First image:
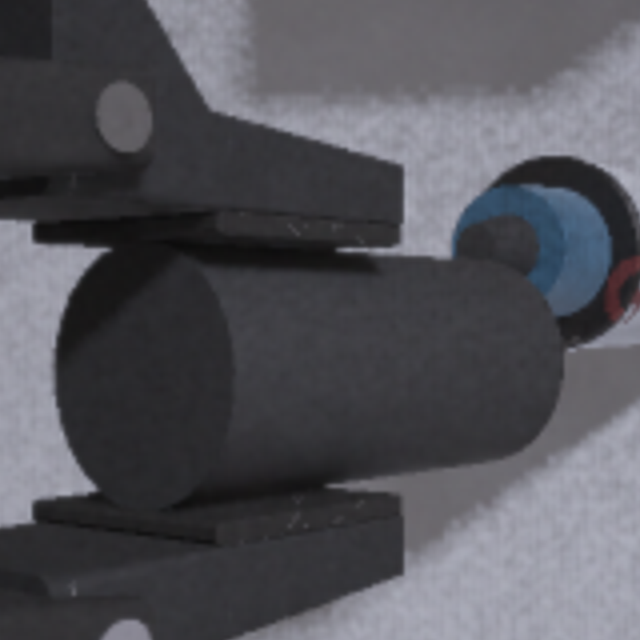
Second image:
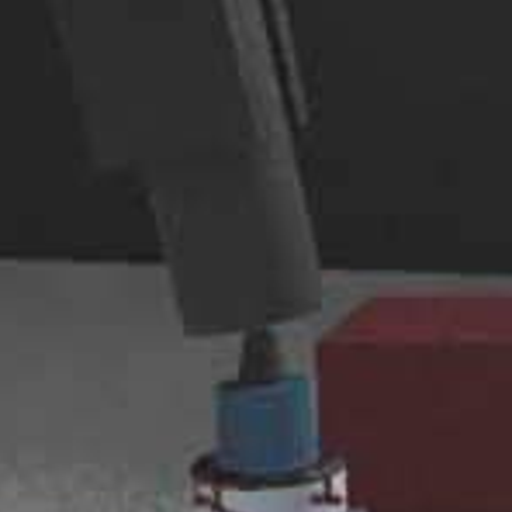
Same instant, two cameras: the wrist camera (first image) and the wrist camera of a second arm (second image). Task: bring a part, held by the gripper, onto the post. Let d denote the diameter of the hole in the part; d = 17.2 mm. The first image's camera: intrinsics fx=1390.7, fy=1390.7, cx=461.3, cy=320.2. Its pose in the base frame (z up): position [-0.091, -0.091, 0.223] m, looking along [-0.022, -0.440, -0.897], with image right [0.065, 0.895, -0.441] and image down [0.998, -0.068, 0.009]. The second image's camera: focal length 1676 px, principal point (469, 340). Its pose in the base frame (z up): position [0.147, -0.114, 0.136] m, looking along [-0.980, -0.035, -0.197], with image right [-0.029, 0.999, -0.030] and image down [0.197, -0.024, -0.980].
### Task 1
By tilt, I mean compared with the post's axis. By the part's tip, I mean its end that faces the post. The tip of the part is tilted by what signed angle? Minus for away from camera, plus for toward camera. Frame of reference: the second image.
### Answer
+3°
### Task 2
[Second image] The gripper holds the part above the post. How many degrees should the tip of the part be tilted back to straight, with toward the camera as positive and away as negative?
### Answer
-3°
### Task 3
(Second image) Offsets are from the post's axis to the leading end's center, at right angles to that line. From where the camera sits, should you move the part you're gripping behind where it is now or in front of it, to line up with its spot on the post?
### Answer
Behind
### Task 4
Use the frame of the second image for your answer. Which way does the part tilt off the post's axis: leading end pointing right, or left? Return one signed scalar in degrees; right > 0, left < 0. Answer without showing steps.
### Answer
10
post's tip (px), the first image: (475, 245)
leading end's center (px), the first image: (479, 361)
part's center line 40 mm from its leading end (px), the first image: (192, 372)
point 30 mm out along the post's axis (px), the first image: (327, 232)
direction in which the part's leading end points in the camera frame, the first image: [0.59, 0.00, 0.81]
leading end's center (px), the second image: (255, 319)
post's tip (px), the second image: (260, 329)
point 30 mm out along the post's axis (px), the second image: (249, 131)
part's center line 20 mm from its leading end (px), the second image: (224, 183)
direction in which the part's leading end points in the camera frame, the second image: [0.20, 0.96, 0.17]
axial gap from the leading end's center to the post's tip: 3.9 mm
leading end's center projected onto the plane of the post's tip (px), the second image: (257, 345)
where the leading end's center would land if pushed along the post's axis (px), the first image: (495, 359)
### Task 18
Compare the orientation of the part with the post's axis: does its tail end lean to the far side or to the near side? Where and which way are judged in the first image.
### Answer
far side
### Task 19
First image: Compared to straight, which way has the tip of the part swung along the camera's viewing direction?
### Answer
Toward the camera
